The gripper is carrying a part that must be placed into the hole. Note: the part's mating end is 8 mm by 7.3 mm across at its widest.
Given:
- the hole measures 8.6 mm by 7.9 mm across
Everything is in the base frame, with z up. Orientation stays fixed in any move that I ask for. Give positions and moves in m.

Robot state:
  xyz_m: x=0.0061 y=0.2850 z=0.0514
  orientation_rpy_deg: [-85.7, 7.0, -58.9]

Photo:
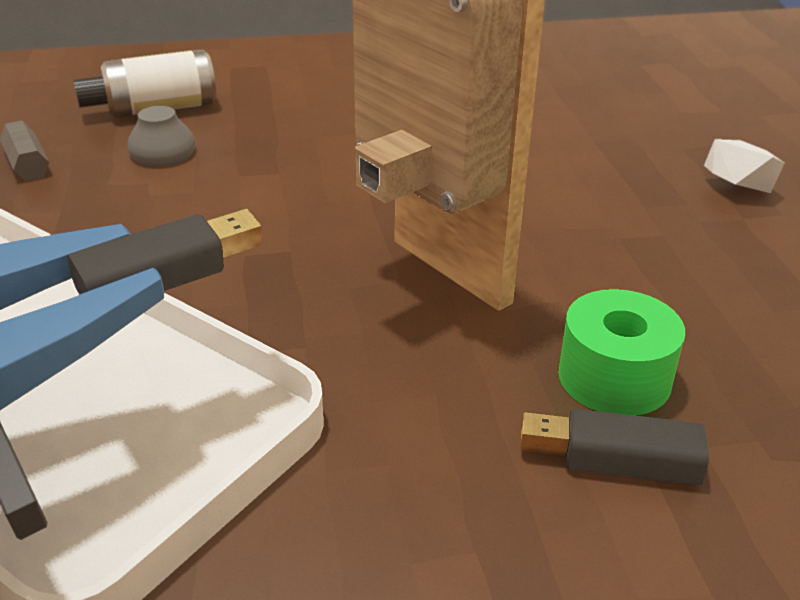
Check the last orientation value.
[-85.7, 7.0, -58.9]
